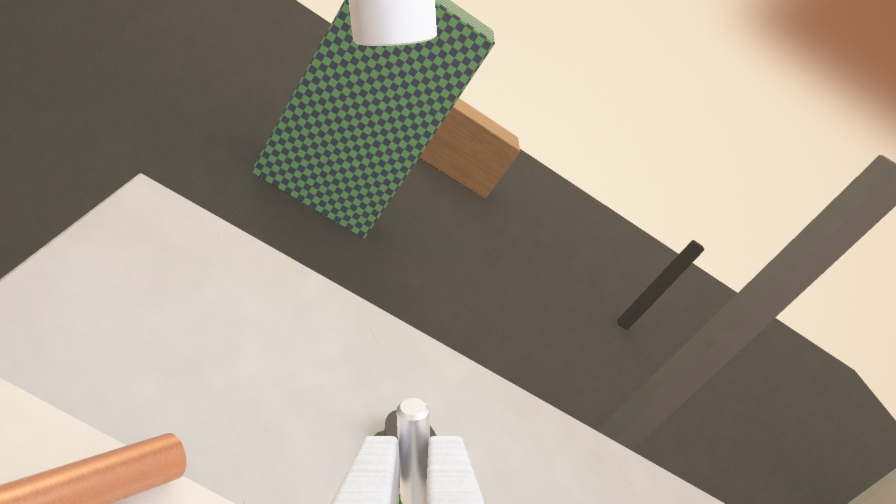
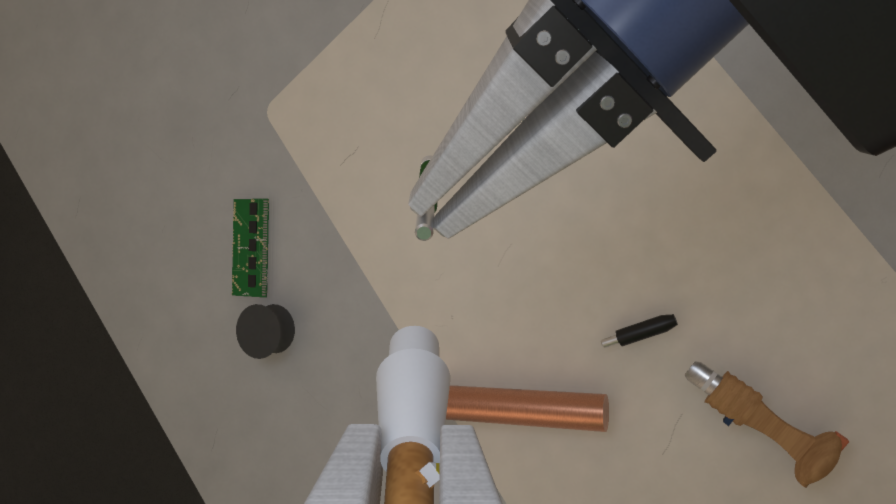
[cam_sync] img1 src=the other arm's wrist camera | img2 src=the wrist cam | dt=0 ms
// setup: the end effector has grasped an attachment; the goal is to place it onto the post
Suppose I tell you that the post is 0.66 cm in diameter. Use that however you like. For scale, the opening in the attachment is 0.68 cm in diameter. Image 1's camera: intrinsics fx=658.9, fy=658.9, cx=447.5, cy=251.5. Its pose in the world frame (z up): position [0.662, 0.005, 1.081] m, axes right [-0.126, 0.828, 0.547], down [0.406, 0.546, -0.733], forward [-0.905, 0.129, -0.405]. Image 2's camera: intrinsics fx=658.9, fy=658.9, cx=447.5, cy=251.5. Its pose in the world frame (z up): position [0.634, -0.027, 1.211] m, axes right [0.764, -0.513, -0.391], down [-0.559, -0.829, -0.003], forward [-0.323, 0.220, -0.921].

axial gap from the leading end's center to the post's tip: 70.1 mm
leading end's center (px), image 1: [395, 39]
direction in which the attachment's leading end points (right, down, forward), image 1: [0.05, 0.89, 0.45]
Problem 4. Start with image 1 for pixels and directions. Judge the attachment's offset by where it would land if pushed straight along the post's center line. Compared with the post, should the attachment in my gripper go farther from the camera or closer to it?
It should go closer to the camera.
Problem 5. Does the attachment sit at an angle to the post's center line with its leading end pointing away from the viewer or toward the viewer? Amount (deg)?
toward, 1°
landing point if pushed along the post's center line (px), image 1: [408, 402]
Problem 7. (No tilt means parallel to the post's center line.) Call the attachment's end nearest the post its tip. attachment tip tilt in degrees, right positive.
3
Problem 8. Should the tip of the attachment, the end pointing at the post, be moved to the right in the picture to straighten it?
No
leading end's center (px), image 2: [414, 345]
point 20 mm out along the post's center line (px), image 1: [410, 321]
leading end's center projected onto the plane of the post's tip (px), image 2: [423, 237]
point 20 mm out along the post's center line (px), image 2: [421, 257]
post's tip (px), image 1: [412, 406]
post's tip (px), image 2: [423, 233]
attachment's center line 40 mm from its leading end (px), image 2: [410, 462]
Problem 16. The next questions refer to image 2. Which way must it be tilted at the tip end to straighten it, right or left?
right
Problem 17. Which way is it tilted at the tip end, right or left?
left
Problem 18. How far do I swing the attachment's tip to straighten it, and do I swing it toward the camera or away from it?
3°, away from the camera
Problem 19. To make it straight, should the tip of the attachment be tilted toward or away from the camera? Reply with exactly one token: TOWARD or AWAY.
AWAY
